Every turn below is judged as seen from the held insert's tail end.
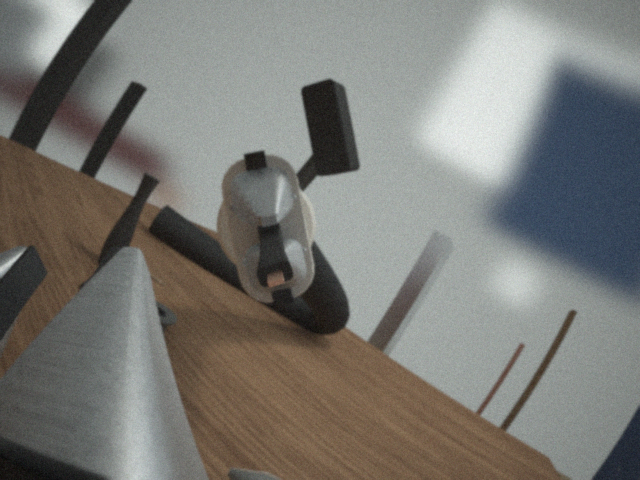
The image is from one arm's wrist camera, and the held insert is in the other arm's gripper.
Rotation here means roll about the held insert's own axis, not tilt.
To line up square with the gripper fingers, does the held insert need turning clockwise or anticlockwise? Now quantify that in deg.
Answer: anticlockwise, 7°
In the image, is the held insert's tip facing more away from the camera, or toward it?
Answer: toward
